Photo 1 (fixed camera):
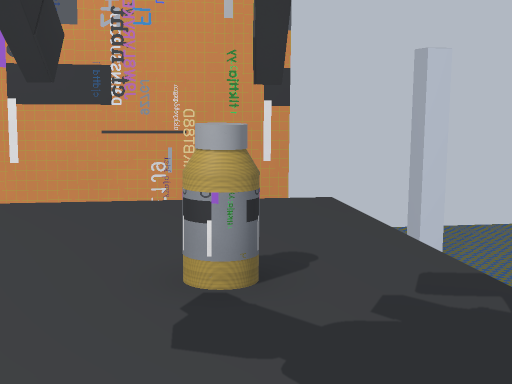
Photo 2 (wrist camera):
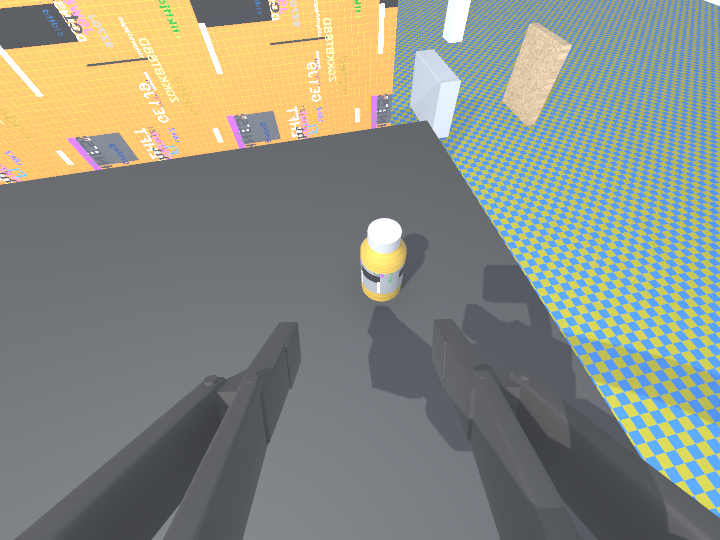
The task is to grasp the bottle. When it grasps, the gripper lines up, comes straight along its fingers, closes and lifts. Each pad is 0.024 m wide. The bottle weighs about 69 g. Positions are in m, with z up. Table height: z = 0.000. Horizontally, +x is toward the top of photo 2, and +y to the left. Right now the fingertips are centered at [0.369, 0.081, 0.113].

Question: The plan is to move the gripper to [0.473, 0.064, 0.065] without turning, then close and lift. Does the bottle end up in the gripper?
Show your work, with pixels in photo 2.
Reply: Open fingertips: [342, 246] and [425, 244]
Their height above the table: 0.065 m
Way in: clear.
The fingers overlap it by 0.023 m from their tips.
Width at the pads: 0.039 m
Once gripped, the pads press on it about 20° from head-on.
Weight: about 69 g
Center of mass: [382, 263]
The pads can hold that.
Answer: Yes

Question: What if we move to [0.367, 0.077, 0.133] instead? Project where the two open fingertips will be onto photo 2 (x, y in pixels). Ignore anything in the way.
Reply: [298, 331] and [447, 329]

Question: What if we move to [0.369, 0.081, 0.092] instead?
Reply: [306, 354] and [426, 352]

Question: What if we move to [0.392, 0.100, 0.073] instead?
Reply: [286, 331] and [390, 329]

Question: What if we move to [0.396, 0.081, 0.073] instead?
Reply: [314, 325] and [417, 324]

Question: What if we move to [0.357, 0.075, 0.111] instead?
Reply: [308, 364] and [445, 361]

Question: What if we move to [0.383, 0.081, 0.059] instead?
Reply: [316, 350] and [416, 348]

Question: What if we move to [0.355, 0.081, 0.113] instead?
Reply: [296, 368] and [436, 365]

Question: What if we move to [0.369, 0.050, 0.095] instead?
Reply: [356, 352] and [479, 350]
